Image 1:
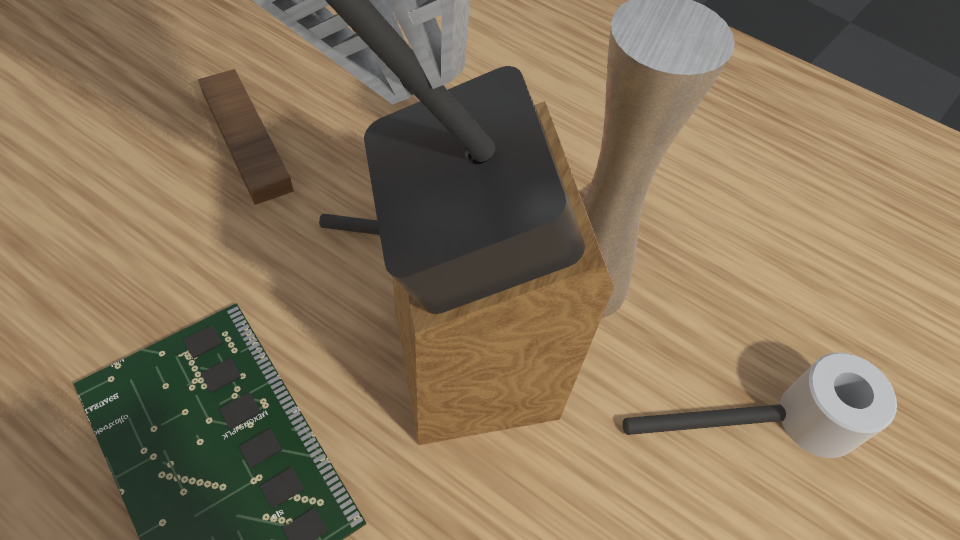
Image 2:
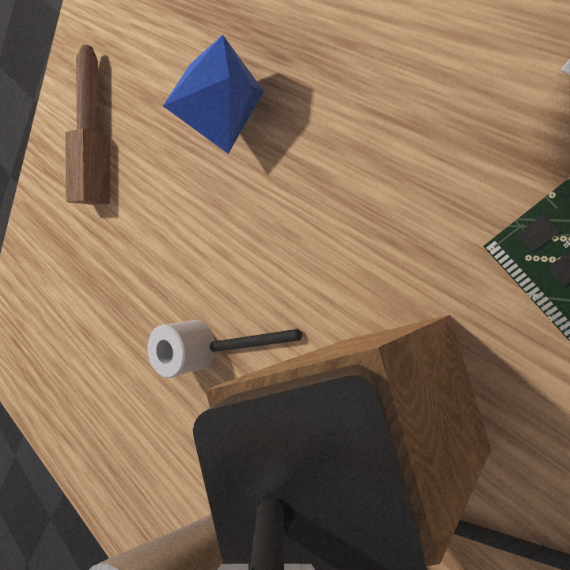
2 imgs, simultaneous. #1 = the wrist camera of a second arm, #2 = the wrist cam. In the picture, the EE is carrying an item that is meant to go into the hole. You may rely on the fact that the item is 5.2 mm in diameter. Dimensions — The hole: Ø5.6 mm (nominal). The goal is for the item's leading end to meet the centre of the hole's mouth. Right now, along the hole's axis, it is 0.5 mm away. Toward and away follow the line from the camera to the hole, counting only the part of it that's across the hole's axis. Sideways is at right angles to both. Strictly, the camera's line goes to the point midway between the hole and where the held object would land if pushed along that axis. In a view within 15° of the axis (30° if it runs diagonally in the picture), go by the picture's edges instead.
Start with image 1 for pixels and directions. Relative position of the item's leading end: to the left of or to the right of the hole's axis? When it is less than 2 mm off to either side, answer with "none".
none

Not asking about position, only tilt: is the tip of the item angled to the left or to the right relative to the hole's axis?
Right

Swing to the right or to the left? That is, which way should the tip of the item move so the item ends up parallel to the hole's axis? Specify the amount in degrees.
Left, 10°

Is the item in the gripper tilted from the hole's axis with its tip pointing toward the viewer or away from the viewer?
Toward

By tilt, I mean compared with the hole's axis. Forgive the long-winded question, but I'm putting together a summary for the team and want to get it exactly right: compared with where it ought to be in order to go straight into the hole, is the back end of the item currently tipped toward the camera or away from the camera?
Away

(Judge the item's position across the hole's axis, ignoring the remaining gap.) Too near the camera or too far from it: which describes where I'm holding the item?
Too near the camera.

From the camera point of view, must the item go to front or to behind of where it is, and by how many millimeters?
To behind, 1.6 mm
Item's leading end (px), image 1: (486, 152)
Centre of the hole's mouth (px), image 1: (479, 151)
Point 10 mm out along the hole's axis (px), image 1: (463, 122)
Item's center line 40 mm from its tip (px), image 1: (367, 22)
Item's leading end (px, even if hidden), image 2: (270, 511)
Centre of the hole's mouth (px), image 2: (279, 515)
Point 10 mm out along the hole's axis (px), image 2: (267, 540)
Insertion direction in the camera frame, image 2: [0.19, 0.06, 0.98]
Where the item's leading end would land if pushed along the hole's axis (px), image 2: (270, 509)
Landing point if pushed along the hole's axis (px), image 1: (486, 154)
